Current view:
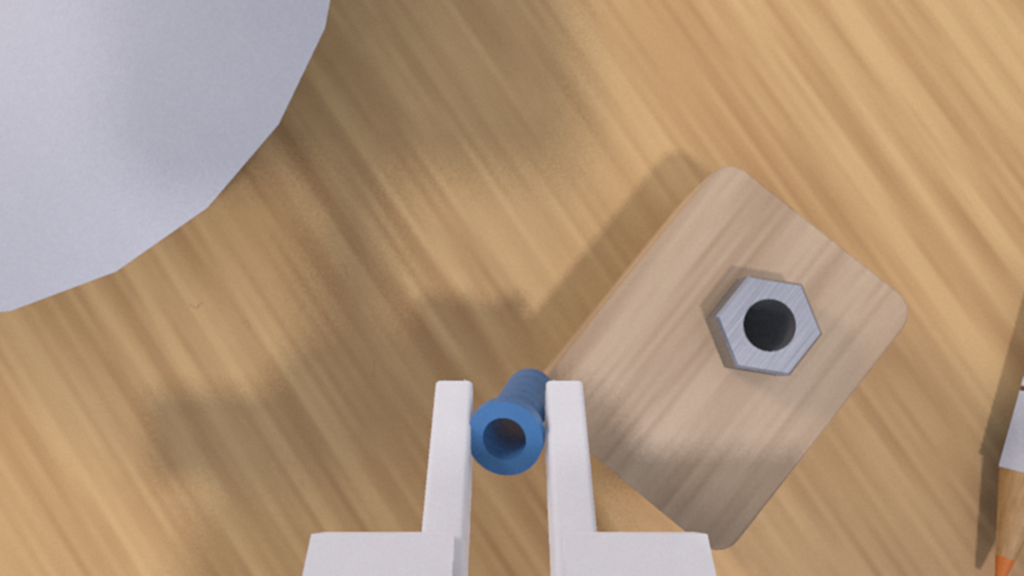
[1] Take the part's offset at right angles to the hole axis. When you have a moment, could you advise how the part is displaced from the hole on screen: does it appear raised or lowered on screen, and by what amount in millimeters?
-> Lowered, 9.3 mm

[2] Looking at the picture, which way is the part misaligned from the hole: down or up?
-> Down

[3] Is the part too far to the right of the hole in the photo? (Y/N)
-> N

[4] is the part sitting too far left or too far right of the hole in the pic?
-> too far left

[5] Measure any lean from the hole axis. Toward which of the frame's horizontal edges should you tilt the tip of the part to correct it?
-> Toward the bottom edge

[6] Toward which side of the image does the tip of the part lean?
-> Right

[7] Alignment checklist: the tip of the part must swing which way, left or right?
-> left
